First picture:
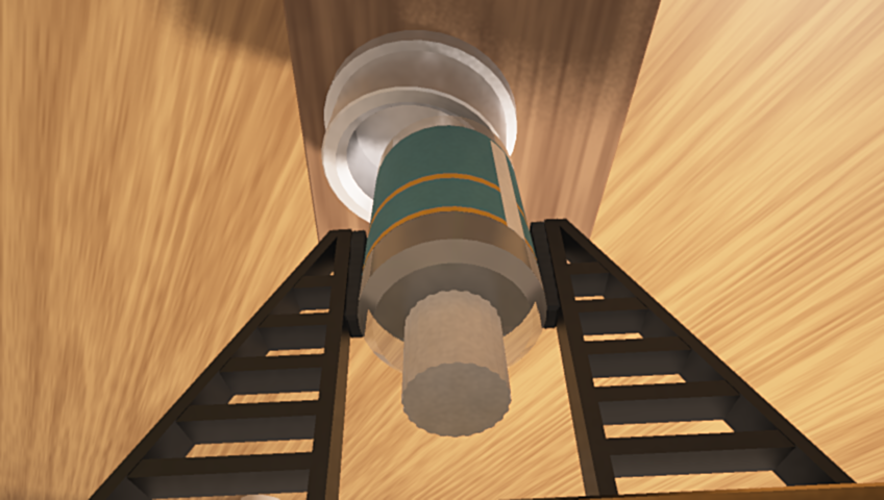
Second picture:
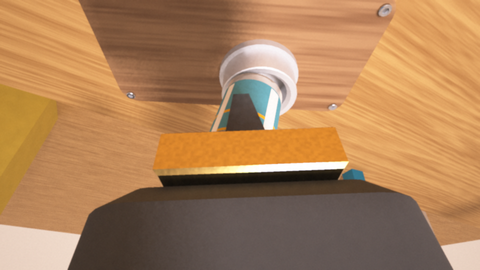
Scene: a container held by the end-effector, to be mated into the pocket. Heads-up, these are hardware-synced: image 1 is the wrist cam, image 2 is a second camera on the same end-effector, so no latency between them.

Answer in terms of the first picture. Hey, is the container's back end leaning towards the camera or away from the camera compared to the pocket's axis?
towards

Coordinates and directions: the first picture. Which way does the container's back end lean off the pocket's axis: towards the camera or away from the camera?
towards
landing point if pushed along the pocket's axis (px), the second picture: [254, 87]
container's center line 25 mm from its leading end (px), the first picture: [449, 253]
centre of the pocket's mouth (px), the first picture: [413, 170]
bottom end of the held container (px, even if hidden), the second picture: [254, 93]

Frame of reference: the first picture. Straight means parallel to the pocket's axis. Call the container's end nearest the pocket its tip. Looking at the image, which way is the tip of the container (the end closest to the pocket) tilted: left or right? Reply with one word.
left

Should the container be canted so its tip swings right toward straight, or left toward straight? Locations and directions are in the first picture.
Right
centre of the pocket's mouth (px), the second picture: [258, 97]
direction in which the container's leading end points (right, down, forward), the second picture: [0.22, -0.74, 0.64]
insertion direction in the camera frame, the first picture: [0.07, -0.71, 0.70]
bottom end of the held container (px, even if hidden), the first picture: [445, 174]
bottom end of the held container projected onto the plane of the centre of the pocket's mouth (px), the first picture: [446, 161]
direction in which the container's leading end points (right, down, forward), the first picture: [-0.02, -0.57, 0.82]
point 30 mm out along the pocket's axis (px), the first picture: [394, 291]

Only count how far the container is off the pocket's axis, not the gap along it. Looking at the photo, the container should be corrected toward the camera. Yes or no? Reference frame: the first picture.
No

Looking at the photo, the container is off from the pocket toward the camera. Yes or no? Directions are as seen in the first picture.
Yes

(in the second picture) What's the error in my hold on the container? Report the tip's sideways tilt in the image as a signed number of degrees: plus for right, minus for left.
11°

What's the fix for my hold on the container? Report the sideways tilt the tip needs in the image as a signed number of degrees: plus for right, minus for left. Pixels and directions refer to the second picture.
-11°
